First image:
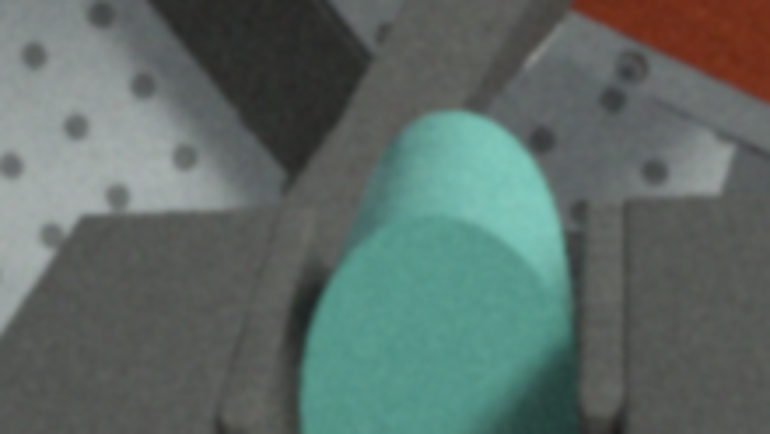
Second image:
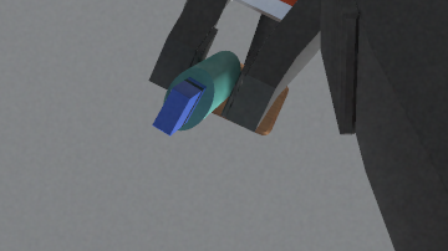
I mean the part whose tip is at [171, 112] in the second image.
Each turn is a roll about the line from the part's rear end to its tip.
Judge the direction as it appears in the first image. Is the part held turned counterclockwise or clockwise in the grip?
Counterclockwise
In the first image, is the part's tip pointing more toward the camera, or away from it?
Away
